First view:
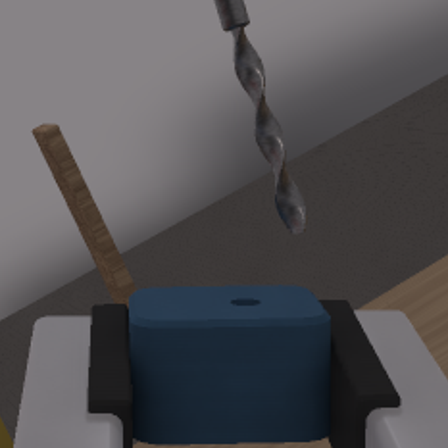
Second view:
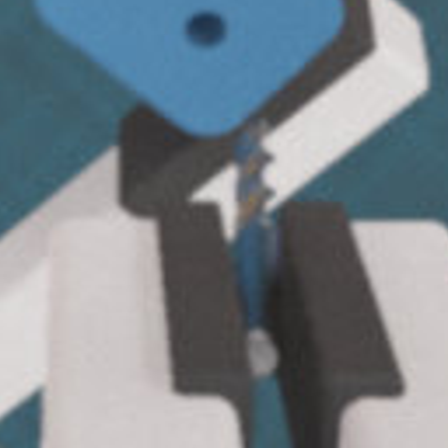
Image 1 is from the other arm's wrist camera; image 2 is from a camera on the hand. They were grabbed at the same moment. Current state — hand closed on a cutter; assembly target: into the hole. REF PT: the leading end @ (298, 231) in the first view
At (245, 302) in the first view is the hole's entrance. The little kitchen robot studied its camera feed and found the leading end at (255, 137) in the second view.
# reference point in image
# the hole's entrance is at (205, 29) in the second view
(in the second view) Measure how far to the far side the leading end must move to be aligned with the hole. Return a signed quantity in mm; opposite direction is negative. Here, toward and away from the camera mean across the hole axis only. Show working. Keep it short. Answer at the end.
The second view: leading end at (255, 137), hole at (205, 29)
The first view: leading end at (298, 231), hole at (245, 302)
Let g be the gap along the axis, d the offset away from the second view's camera, and s the offset to the right in the second view
s ≈ 2.4 mm
In the second view it looks 11.2 mm out along the axis: 0.51 g + 0.86 d - 0.01 s = 11.2
In the first view it looks 9.6 mm out along the axis: 0.97 g - 0.11 d + 0.2 s = 9.6
Solving: g = 10.2 mm, d = 7.0 mm
=> -7.0

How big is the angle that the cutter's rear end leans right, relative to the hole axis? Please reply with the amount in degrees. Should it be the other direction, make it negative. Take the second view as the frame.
-4

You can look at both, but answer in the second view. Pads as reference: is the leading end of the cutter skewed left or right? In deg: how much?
5 degrees right

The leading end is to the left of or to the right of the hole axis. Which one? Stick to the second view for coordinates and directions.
Right

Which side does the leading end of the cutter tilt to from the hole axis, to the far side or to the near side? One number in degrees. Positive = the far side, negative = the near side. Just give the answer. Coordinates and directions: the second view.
16

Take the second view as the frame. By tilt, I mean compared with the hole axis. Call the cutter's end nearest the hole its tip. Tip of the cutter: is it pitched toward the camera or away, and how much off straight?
Away, 16°

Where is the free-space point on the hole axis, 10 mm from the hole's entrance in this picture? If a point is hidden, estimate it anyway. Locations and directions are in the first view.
(244, 231)

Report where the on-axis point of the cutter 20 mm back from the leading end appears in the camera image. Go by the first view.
(256, 91)

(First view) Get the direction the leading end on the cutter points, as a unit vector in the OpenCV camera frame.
[0.29, 0.96, -0.02]

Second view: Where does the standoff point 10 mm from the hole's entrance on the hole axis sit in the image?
(217, 82)

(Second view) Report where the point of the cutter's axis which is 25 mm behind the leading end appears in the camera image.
(255, 226)

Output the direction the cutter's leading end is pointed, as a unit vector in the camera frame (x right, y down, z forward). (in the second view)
[0.08, -0.19, 0.98]

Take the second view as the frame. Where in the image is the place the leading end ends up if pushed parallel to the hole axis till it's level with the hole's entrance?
(242, 82)

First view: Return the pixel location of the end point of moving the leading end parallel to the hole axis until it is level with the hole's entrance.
(298, 304)
